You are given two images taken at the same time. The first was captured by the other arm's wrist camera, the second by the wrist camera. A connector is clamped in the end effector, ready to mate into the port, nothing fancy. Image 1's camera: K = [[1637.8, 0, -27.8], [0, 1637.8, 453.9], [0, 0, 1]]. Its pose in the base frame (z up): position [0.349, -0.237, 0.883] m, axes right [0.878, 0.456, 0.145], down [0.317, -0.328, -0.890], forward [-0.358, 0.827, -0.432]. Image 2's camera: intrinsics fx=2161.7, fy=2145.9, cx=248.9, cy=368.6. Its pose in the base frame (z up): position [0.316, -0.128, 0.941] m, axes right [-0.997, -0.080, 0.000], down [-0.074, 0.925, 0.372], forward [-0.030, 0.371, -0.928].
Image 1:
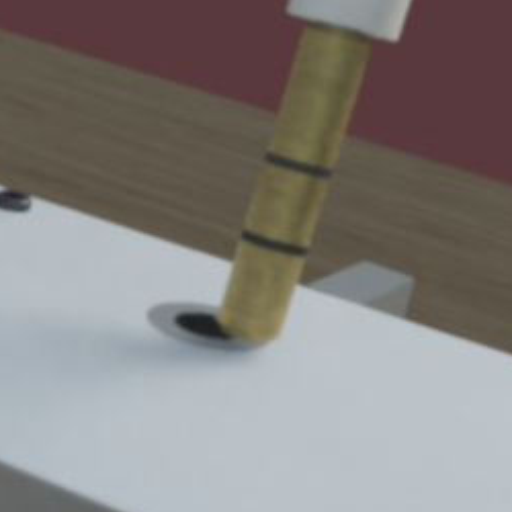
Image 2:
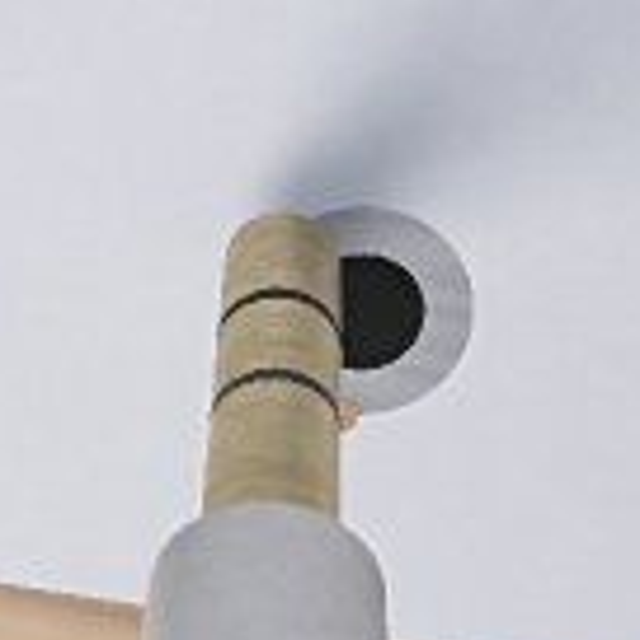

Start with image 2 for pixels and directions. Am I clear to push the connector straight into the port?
Not yet. Tilt the connector's tail end 3 deg to the right and 11 deg toward the viewer, pivoting on its tip. Shift the connector 4.1 mm to the right and 4.4 mm away from the viewer. Then slide it straight in.
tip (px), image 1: (245, 336)
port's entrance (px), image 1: (208, 325)
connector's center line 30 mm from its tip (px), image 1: (341, 26)
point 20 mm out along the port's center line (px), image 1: (252, 130)
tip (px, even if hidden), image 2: (282, 254)
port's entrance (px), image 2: (362, 312)
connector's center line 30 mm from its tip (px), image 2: (266, 597)
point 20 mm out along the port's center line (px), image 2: (382, 457)
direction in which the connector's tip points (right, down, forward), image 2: [0.04, -0.54, 0.84]
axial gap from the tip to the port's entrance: 1.4 mm
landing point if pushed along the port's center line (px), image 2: (282, 246)
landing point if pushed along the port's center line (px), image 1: (242, 349)
